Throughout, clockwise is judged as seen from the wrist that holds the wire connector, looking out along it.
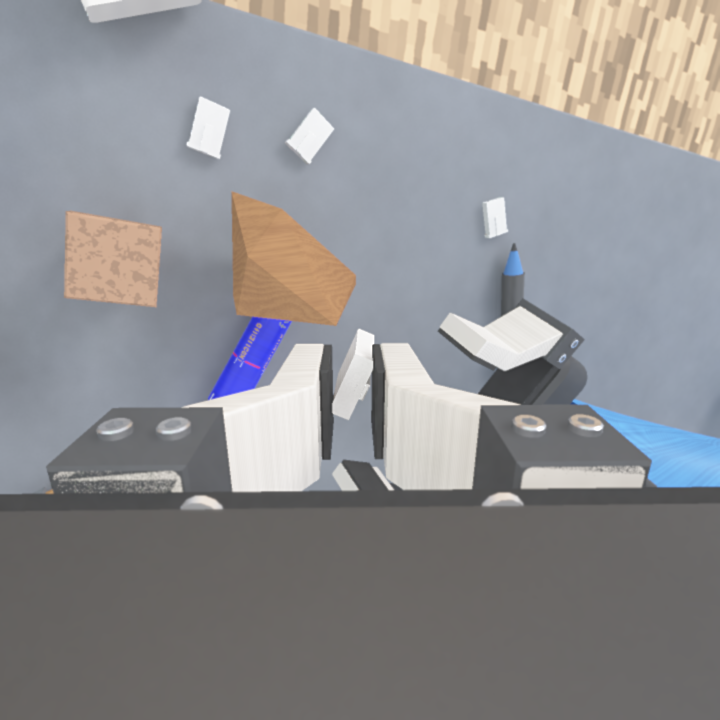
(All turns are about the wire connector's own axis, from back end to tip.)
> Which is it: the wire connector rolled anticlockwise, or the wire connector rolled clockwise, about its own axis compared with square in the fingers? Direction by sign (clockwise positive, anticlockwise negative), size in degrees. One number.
23.4
